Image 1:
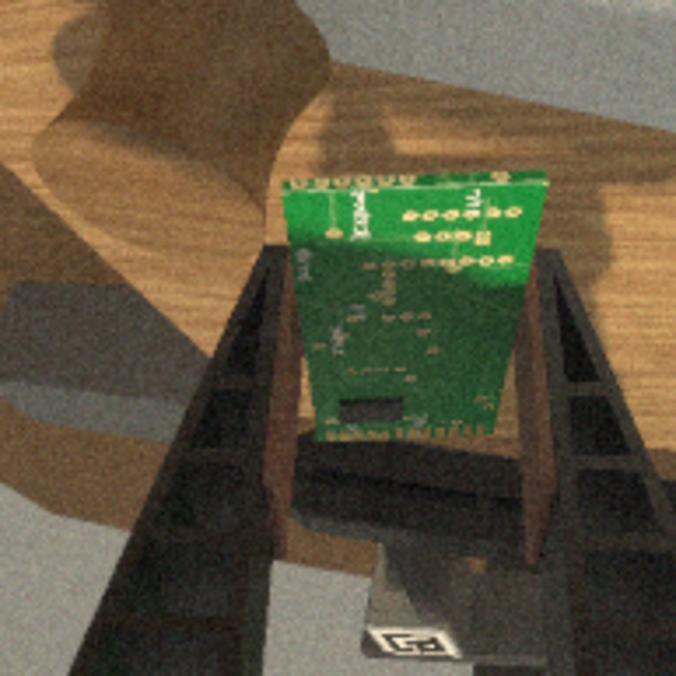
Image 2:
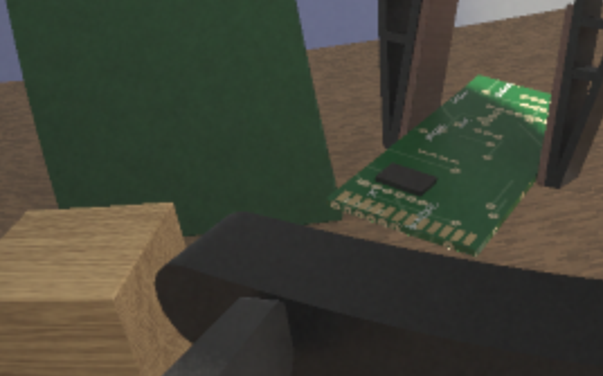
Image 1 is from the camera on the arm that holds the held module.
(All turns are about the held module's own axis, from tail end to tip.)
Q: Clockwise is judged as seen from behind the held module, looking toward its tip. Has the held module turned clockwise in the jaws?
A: No
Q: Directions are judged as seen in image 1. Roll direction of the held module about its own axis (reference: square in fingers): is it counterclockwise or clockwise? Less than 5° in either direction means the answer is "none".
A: none
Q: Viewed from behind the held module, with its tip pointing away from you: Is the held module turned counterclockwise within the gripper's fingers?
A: Yes
